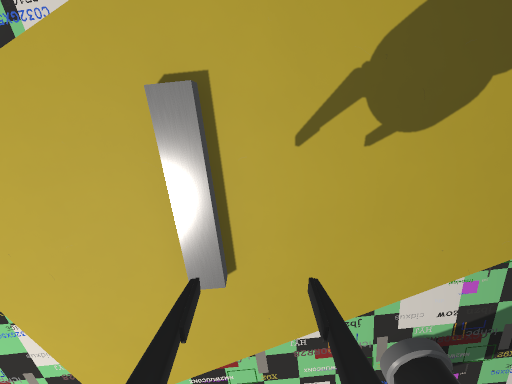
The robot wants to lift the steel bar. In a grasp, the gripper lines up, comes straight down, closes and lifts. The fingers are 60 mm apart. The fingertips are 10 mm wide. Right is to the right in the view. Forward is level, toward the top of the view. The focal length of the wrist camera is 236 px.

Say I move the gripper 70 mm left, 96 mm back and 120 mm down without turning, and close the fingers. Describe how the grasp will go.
A finger hits the steel bar on the way in.

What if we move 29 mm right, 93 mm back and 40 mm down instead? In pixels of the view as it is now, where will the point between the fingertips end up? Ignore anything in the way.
[289, 340]

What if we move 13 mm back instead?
[254, 302]

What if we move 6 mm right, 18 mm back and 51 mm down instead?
[262, 256]

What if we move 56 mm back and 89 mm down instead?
[254, 267]

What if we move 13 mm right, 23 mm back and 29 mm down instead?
[273, 281]

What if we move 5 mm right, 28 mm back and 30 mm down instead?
[260, 286]

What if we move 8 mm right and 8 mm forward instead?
[268, 272]

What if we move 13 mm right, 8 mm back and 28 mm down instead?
[273, 264]
